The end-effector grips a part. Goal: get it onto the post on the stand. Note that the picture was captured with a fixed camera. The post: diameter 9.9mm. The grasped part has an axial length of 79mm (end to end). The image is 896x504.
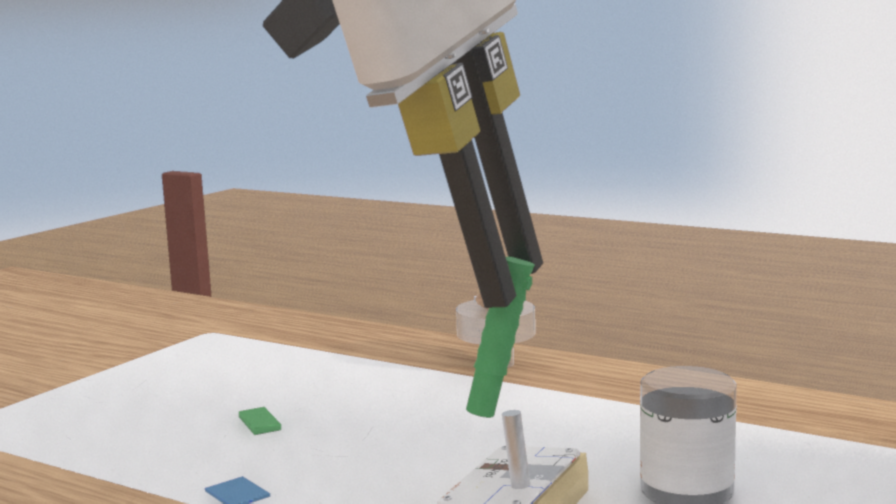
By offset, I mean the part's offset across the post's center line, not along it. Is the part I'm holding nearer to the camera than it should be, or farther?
It's nearer than it should be.
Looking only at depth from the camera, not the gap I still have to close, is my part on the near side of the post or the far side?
It's on the near side.
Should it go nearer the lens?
No
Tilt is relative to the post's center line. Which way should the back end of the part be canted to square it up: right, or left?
It should be canted left.
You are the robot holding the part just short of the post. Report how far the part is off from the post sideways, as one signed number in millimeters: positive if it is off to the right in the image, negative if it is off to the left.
-15.5 mm
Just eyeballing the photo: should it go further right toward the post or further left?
It should go further right.
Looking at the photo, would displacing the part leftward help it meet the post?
No
